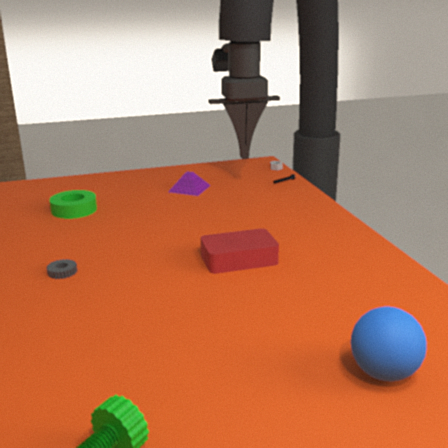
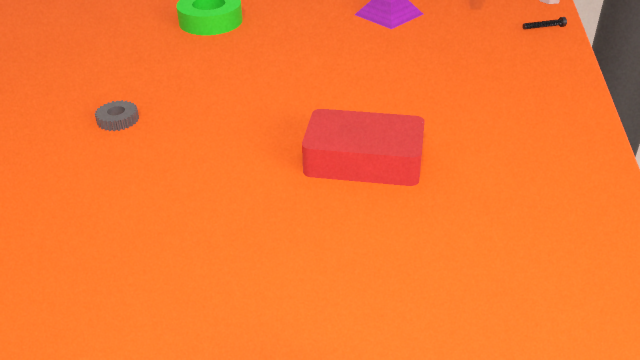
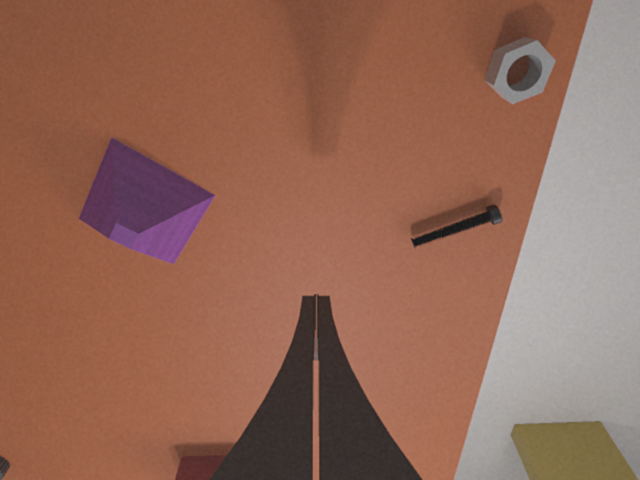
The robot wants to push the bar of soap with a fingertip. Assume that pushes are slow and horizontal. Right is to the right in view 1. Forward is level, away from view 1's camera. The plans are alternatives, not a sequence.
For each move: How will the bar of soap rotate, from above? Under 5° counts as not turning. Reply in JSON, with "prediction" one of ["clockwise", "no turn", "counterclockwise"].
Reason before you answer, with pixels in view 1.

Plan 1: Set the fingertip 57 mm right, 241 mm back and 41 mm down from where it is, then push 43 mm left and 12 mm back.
Center of mass: (239, 250)
Path: (301, 253) to (264, 258)
Looking along the push, its line passes 18 mm left of the center of mass.
Pushing on the left turns it clockwise.
Answer: {"prediction": "clockwise"}

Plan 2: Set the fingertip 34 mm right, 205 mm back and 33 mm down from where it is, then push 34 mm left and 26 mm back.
Center of mass: (239, 250)
Path: (278, 234) to (251, 243)
The line of the push goes through the center of mass.
That leaves almost no lever to turn it.
Answer: {"prediction": "no turn"}

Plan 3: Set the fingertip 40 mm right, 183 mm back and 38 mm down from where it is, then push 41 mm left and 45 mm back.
Center of mass: (239, 250)
Path: (282, 230) to (250, 246)
The line of the push goes through the center of mass.
That leaves almost no lever to turn it.
Answer: {"prediction": "no turn"}

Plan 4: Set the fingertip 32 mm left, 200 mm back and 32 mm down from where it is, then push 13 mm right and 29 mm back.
Center of mass: (239, 250)
Path: (222, 232) to (233, 242)
The line of the push goes through the center of mass.
That leaves almost no lever to turn it.
Answer: {"prediction": "no turn"}

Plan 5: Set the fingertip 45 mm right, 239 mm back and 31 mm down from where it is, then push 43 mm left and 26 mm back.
Center of mass: (239, 250)
Path: (291, 244) to (254, 255)
Looking along the push, its line passes 28 mm left of the center of mass.
Pushing on the left turns it clockwise.
Answer: {"prediction": "clockwise"}

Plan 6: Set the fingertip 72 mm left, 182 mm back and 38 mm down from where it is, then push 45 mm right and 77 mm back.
Center of mass: (239, 250)
Path: (190, 231) to (227, 259)
Looking along the push, its line passes 20 mm right of the center of mass.
Pushing on the right turns it counterclockwise.
Answer: {"prediction": "counterclockwise"}
